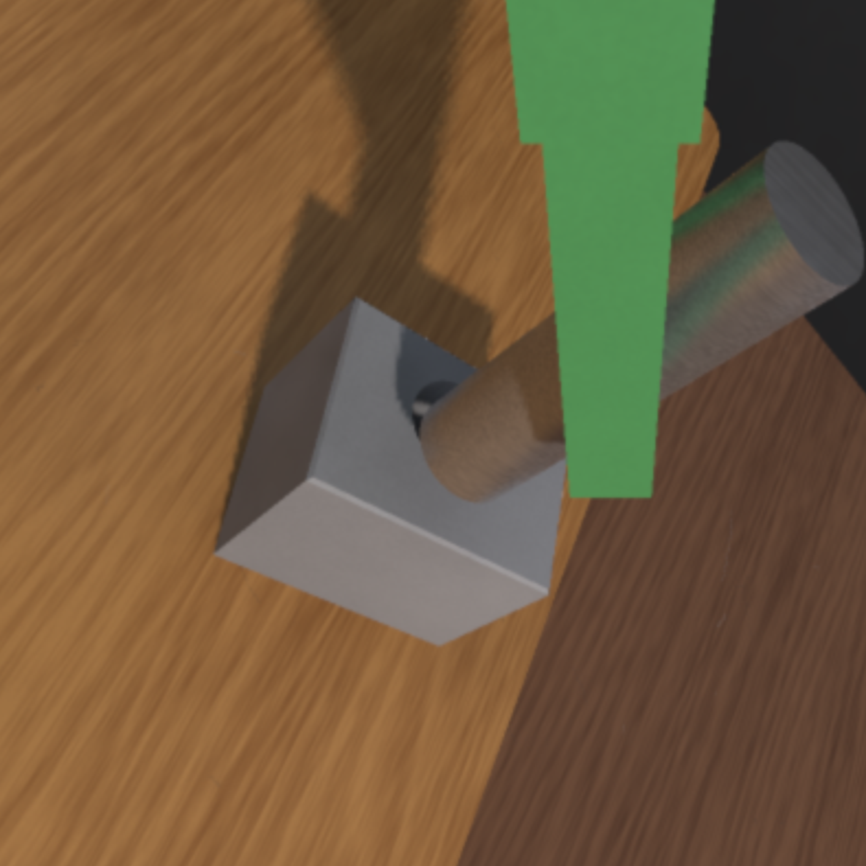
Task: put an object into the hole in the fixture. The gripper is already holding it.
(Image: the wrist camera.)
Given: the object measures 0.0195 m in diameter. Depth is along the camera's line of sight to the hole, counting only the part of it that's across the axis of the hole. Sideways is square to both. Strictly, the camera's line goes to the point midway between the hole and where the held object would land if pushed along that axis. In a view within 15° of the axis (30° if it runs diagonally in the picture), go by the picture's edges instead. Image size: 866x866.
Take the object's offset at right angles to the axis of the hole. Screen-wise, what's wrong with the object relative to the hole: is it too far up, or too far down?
It's too far down on the screen.

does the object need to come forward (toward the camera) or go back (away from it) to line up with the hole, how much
back, 13.0 mm

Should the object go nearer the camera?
No

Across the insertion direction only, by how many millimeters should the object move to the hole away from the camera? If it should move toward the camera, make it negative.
+13.0 mm
